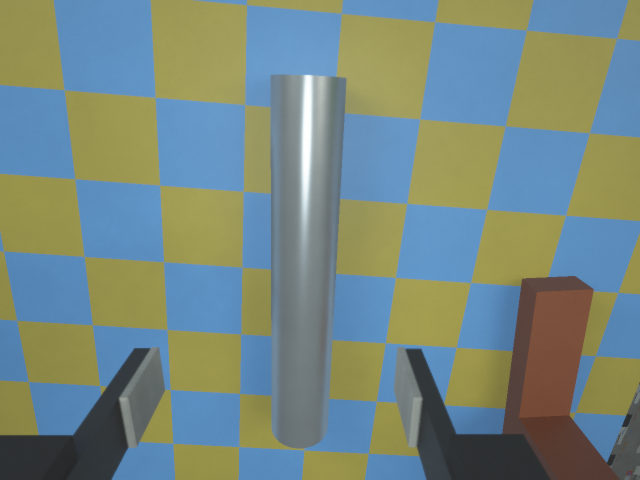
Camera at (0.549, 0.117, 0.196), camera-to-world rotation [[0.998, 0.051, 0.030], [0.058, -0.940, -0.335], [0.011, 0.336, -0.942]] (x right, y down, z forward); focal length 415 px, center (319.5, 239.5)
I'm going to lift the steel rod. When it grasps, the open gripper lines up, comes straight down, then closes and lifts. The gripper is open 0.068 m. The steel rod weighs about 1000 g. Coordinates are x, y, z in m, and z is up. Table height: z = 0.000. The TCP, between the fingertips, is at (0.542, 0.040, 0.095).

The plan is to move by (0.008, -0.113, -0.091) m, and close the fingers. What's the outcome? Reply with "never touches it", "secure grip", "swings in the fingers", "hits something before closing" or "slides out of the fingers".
never touches it

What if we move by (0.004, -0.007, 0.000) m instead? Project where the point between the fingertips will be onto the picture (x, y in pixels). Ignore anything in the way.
(291, 388)

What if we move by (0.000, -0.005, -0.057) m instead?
(290, 293)
